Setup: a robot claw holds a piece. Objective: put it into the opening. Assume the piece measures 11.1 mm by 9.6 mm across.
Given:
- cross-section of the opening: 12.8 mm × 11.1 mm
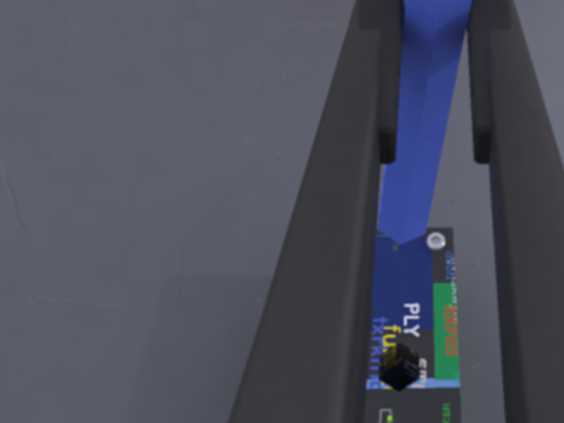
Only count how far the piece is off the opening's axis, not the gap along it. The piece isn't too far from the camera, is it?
No, it isn't.
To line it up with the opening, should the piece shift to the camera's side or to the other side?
the other side
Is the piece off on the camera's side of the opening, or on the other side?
the camera's side
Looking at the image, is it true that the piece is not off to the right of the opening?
No
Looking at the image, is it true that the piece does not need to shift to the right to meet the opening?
Yes
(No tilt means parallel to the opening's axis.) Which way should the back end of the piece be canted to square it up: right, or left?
It should be canted left.
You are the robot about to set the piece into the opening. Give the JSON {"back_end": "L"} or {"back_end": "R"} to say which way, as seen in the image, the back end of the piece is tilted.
{"back_end": "R"}
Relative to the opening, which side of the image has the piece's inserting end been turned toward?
Left
